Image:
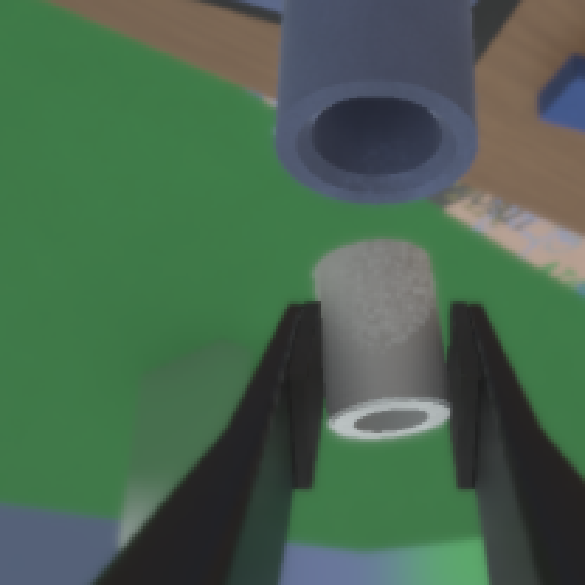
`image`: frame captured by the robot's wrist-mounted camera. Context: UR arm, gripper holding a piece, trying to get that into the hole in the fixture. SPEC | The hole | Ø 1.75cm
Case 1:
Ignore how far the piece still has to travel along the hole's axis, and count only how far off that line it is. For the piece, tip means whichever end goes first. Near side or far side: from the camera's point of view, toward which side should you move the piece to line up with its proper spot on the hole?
Near side
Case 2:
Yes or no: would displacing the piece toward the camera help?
Yes
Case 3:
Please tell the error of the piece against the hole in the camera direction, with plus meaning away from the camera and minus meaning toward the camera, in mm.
+14.3 mm
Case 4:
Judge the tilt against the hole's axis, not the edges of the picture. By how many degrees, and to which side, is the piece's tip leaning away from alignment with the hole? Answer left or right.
7 degrees, left
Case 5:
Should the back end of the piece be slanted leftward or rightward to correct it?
It should be slanted leftward.
